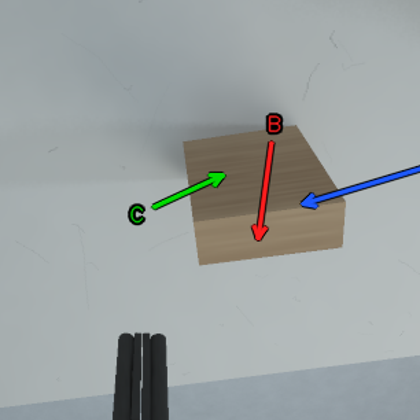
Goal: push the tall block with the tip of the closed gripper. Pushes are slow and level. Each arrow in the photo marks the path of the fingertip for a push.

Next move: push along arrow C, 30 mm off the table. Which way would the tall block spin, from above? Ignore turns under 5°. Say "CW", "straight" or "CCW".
CW
